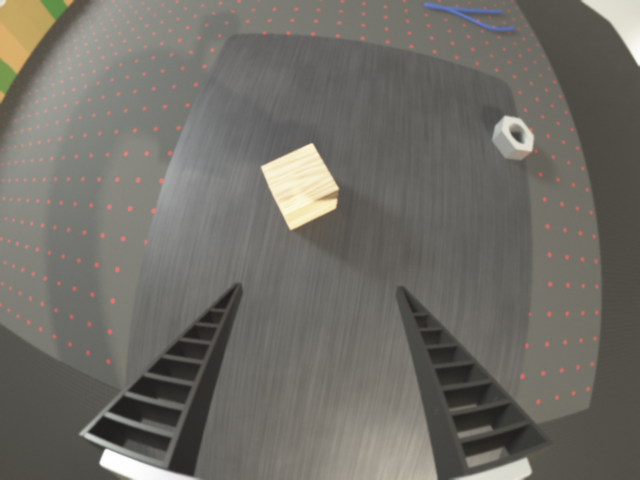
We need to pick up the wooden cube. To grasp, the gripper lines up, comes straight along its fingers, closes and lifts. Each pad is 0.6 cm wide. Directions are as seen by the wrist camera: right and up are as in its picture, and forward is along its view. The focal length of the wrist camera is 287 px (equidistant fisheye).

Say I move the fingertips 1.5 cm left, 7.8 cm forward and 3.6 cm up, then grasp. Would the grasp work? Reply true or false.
false

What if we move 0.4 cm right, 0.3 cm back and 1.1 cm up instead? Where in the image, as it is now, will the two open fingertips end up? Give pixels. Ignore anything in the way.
(247, 265) and (405, 268)

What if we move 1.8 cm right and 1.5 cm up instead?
(279, 258) and (432, 260)
